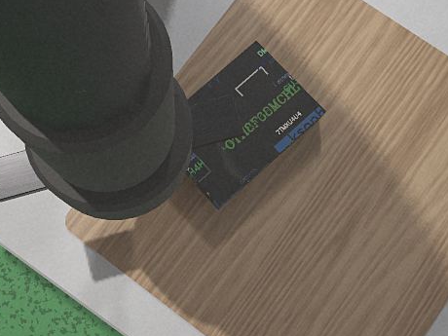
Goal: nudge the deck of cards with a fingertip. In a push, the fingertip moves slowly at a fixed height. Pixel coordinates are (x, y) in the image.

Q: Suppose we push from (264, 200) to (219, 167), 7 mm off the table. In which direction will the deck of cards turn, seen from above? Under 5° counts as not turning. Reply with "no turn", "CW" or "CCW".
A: CW
